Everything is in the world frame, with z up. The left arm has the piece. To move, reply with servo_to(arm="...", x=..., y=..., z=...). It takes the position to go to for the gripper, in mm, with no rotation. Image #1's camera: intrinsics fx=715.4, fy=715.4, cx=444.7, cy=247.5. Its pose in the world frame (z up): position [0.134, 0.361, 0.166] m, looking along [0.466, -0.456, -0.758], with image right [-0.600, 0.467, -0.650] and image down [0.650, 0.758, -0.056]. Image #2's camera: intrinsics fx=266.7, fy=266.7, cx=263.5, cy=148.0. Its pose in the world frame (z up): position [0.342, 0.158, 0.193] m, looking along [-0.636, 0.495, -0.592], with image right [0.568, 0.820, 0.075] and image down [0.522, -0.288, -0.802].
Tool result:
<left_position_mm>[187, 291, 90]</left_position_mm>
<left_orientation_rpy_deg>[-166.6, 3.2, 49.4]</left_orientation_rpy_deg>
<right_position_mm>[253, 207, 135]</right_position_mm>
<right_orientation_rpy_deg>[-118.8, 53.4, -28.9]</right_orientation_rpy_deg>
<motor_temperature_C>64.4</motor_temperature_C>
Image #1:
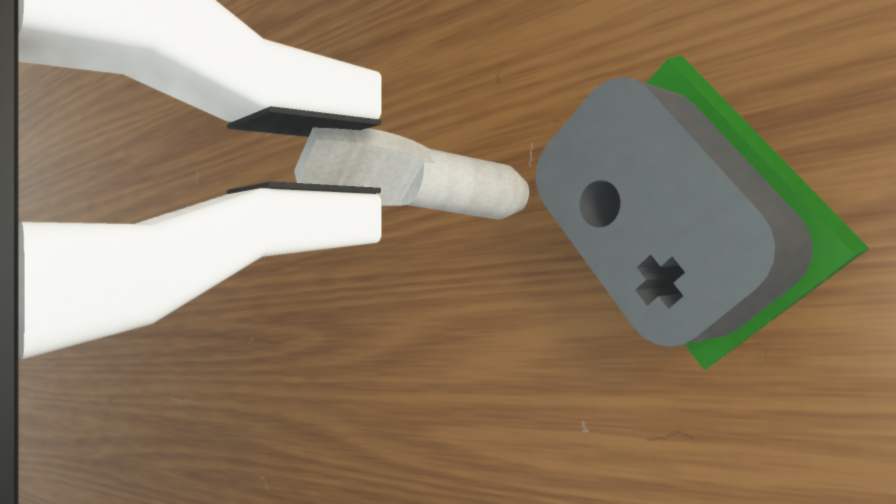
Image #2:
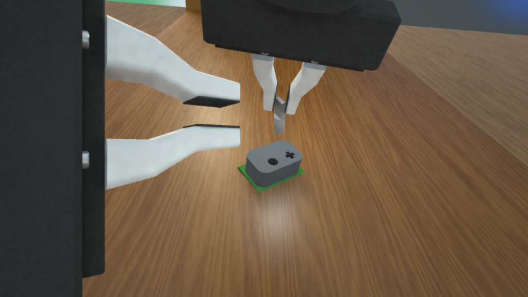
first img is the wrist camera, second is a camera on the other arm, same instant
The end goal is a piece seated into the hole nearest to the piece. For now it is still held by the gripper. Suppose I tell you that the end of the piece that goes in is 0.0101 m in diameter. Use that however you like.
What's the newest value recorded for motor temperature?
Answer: 64.4 C
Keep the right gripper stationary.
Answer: servo_to(arm="right", x=253, y=207, z=135)
